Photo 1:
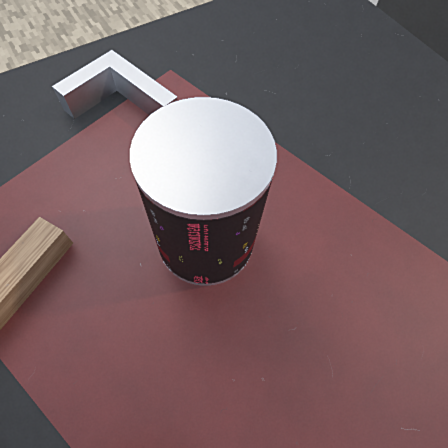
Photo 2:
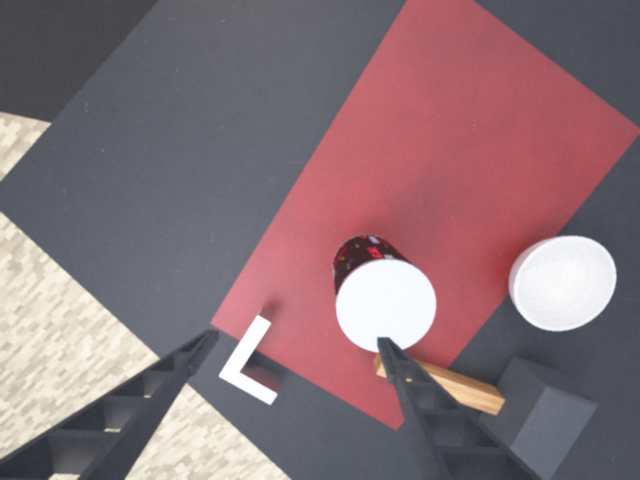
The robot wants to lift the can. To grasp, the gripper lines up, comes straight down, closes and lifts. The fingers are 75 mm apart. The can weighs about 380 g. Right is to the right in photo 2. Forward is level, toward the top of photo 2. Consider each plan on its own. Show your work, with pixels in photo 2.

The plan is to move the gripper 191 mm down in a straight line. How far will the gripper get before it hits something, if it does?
Path of the gripper's tip: [297, 337] to [313, 248]
Height above the table: 187 mm to -4 mm
After 78 mm, a finger hits the can at [358, 282].
Answer: About 78 mm

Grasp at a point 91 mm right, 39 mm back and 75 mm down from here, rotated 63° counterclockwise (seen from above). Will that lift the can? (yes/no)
Open fingertips: [400, 371] and [456, 292]
Their height above the table: 112 mm
Way in: clear.
Between the pads: nothing. They close 2 mm short of it.
Answer: no

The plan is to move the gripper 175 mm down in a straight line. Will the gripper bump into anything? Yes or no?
Path of the gripper's tip: [297, 337] to [312, 251]
Height above the table: 187 mm to 12 mm
After 78 mm, a finger hits the can at [358, 282].
Answer: Yes
